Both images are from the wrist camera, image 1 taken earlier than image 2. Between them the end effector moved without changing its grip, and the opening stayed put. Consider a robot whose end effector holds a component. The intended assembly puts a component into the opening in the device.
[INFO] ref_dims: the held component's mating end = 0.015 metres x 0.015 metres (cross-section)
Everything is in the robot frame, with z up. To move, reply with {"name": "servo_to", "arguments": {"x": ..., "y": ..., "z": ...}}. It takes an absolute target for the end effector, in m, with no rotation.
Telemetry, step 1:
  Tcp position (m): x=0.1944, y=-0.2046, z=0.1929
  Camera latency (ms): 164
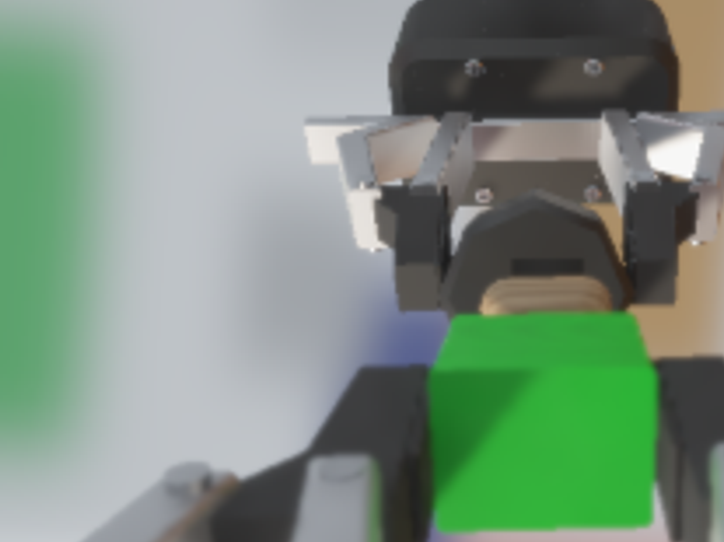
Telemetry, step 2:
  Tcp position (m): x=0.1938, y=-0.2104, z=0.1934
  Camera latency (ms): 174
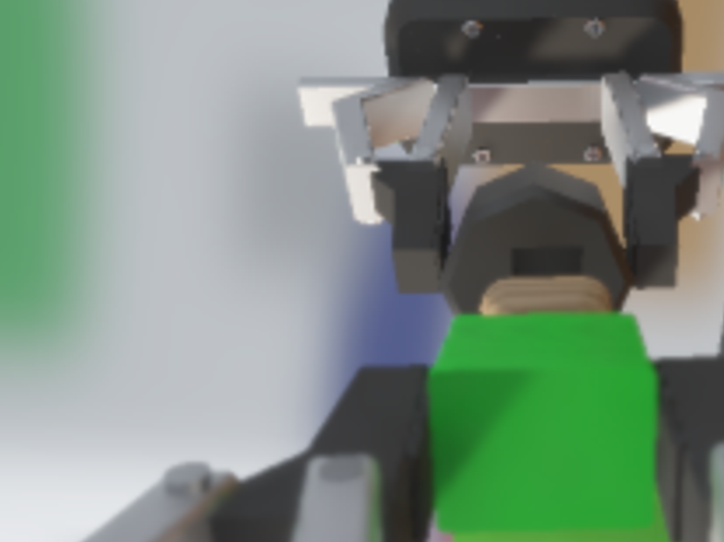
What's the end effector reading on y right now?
-0.2104 m
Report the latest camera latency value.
174 ms
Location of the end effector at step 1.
x=0.1944, y=-0.2046, z=0.1929
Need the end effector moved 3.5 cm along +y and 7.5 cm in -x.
{"name": "servo_to", "arguments": {"x": 0.1188, "y": -0.1754, "z": 0.1934}}
